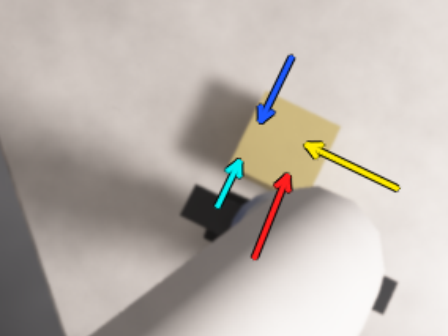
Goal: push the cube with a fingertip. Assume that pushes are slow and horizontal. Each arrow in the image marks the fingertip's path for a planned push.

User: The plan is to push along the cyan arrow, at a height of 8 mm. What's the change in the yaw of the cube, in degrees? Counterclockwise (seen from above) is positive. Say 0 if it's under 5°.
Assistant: -10
